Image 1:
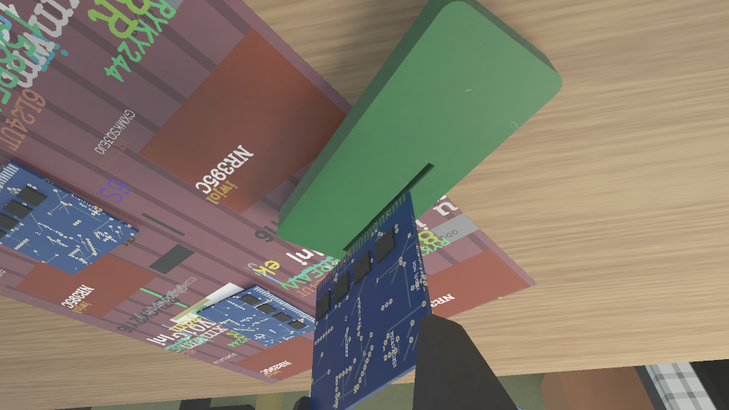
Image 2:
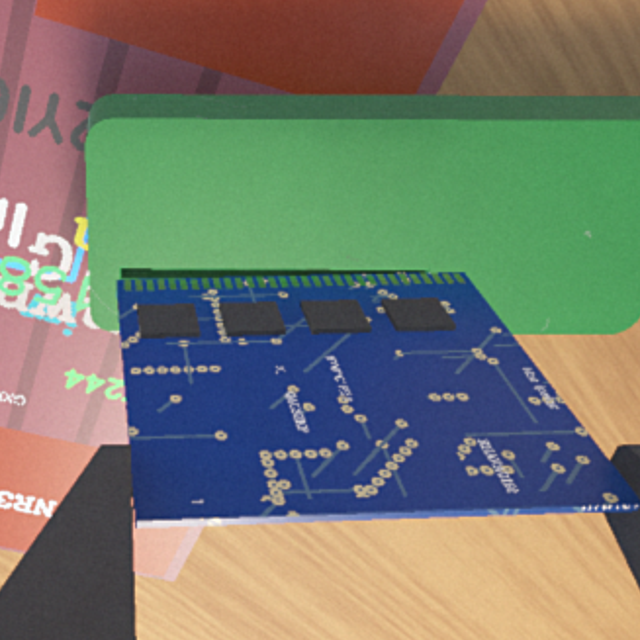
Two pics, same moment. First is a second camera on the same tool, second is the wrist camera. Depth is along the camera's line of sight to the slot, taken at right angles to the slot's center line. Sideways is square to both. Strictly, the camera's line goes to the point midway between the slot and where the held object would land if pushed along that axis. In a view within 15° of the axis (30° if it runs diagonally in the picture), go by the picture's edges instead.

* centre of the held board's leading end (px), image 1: (358, 244)
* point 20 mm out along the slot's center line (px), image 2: (288, 329)
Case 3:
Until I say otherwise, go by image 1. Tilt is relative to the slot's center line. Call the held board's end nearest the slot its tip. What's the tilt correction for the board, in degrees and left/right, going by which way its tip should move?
2° right
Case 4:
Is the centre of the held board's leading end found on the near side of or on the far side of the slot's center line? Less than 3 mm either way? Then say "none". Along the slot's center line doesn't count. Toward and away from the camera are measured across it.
near side
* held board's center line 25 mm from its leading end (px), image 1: (359, 301)
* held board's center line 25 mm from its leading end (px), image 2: (325, 362)
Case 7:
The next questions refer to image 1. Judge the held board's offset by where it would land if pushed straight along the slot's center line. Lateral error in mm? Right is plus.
-10.3 mm
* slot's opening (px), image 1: (382, 213)
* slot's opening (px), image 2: (273, 275)
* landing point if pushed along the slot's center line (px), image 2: (273, 226)
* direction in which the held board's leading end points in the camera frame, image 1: [-0.04, -0.69, 0.72]
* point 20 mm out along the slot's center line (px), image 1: (384, 251)
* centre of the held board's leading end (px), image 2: (290, 279)
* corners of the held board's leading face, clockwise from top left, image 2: (122, 279), (457, 271), (455, 279), (122, 286)
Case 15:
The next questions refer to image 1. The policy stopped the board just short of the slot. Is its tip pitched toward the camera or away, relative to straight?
Its tip is pitched away from the camera.
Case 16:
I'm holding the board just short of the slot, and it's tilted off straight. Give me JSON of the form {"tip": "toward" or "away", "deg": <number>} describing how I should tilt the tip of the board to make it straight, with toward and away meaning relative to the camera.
{"tip": "toward", "deg": 3}
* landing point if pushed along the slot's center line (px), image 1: (358, 205)
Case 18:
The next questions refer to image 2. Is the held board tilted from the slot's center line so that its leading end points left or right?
left
